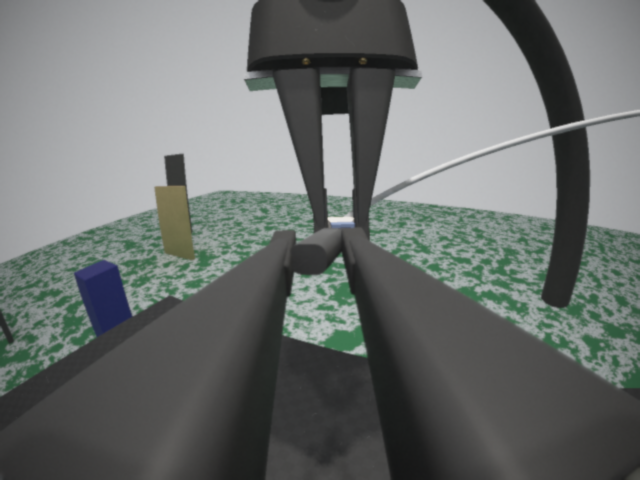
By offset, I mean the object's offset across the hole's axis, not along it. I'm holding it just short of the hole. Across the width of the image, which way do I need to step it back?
To the right.
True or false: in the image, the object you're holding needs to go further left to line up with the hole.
False
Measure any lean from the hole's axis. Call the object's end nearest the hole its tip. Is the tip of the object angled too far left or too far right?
Too far right
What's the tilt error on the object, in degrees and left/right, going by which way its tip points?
14° right
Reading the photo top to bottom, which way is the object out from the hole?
Toward the top
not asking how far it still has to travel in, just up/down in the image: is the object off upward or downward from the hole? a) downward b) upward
b
